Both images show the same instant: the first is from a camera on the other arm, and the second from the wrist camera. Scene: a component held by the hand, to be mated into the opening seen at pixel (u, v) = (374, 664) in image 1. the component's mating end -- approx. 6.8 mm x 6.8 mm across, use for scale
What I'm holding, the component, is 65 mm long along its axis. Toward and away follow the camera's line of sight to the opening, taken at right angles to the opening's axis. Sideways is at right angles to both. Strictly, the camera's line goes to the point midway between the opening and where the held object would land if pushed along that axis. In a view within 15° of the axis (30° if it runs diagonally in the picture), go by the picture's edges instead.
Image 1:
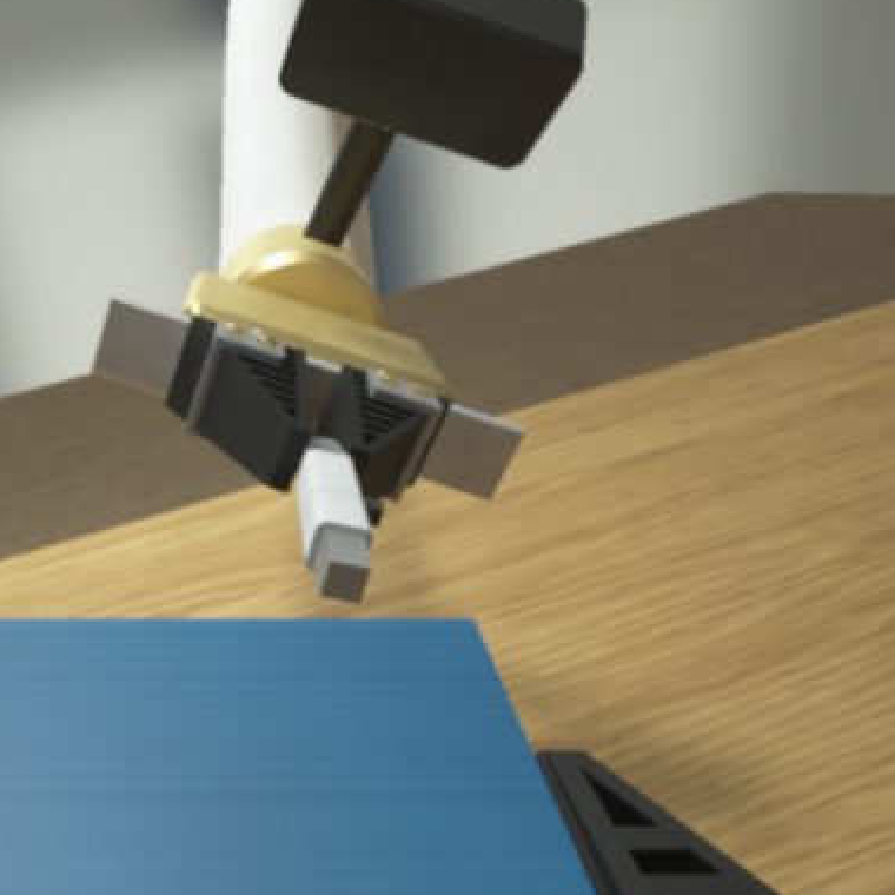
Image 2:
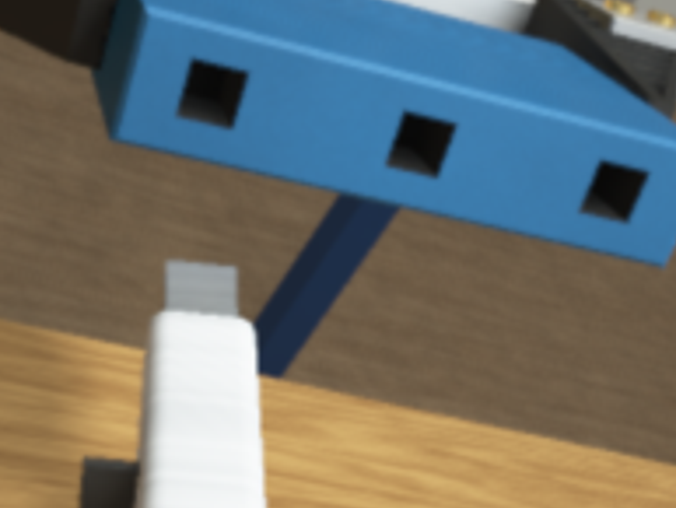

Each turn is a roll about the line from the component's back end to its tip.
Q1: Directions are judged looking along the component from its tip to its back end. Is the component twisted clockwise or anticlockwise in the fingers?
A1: Anticlockwise
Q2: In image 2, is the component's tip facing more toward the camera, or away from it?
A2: Away
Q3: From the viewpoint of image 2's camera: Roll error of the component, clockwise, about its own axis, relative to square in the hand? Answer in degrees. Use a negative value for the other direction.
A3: 7
